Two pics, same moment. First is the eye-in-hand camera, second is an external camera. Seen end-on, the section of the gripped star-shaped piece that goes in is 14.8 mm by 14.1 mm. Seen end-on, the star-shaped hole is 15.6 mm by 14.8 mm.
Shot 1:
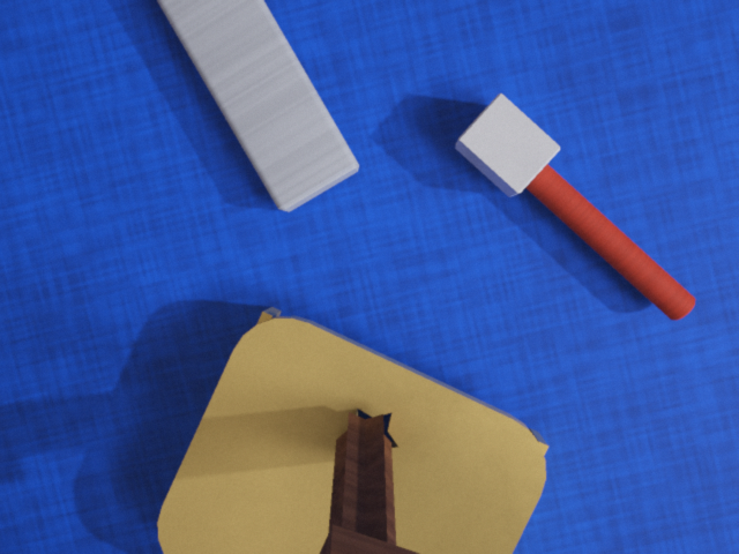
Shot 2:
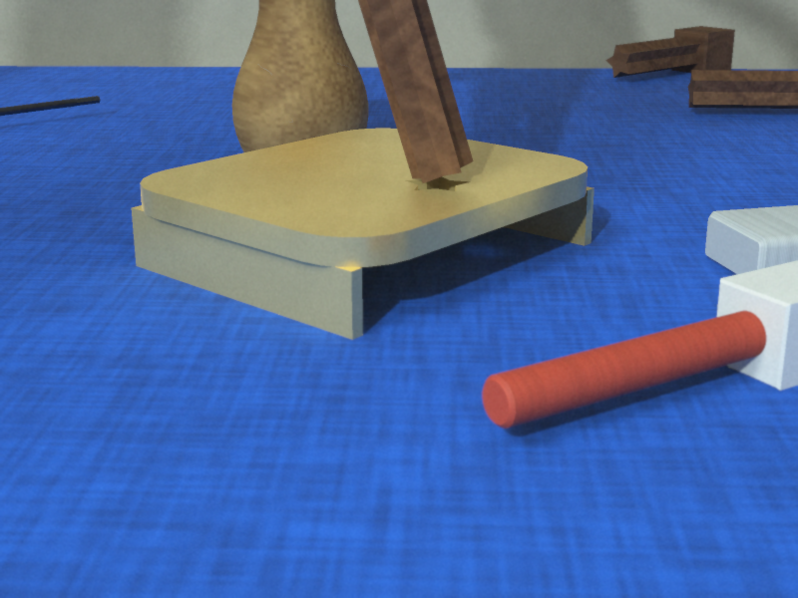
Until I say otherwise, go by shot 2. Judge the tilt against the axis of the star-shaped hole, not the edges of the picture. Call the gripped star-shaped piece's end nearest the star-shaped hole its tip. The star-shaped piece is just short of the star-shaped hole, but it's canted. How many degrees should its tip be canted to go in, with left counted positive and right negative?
+17°
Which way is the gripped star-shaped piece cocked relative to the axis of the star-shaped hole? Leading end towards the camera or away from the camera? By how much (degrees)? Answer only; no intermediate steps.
towards, 2°
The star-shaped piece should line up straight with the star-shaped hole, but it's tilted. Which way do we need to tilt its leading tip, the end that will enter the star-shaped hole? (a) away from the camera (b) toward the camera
a
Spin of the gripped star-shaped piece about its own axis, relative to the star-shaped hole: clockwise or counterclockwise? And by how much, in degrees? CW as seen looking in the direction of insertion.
counterclockwise, 3°
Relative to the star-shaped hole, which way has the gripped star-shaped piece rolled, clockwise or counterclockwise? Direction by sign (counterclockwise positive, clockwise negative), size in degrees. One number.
+3
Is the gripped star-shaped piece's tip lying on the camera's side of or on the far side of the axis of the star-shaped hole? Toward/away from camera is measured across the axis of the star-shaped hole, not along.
far side
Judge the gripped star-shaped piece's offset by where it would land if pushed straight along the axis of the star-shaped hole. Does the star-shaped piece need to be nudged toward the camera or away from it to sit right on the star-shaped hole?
Toward it
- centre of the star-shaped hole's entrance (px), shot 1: [371, 434]
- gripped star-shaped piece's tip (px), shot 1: [364, 433]
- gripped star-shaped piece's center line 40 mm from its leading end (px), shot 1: [362, 536]
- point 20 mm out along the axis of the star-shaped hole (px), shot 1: [367, 456]
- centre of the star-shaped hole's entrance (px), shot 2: [437, 183]
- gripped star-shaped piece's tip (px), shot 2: [442, 172]
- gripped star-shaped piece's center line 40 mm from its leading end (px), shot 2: [391, 1]
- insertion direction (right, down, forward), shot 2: [0.00, 0.94, 0.34]
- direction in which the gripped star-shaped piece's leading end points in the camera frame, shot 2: [0.29, 0.91, 0.29]
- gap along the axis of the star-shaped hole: 2.4 mm
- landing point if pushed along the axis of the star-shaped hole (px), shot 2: [442, 182]
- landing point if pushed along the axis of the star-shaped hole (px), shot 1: [364, 431]
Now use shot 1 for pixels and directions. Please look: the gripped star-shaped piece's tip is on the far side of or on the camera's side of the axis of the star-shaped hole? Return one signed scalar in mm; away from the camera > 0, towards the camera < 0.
-0.5
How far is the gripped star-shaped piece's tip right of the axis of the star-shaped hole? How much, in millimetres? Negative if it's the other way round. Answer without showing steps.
-1.8
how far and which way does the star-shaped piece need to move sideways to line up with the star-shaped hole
1.8 mm right
